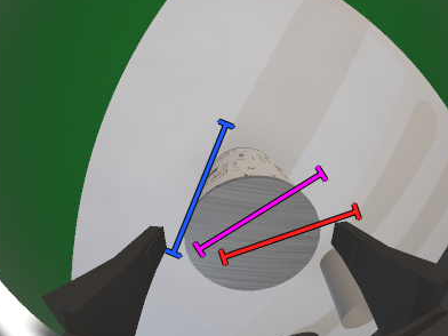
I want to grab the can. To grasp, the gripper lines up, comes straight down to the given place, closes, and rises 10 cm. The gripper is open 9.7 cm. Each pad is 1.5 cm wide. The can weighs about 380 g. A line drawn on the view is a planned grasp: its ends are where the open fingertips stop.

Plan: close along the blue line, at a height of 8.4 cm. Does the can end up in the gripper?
No
